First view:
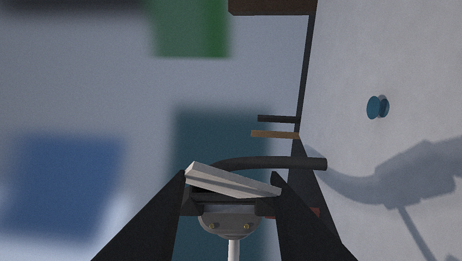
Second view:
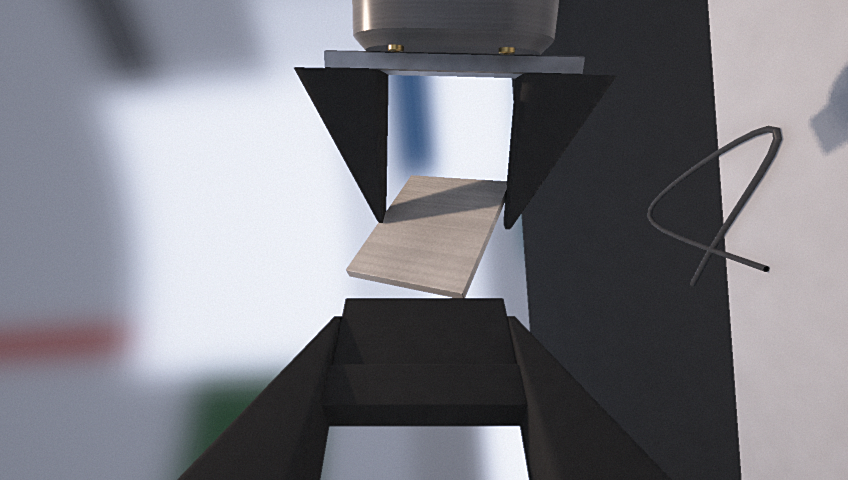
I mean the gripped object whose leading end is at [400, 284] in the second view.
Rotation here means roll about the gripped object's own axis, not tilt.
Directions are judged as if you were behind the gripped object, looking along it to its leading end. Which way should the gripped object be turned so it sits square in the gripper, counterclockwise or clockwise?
counterclockwise
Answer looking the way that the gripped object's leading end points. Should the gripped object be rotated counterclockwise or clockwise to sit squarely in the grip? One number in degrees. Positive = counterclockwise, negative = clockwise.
13
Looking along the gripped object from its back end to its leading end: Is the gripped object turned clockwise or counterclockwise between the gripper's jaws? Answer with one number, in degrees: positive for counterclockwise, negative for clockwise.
-13
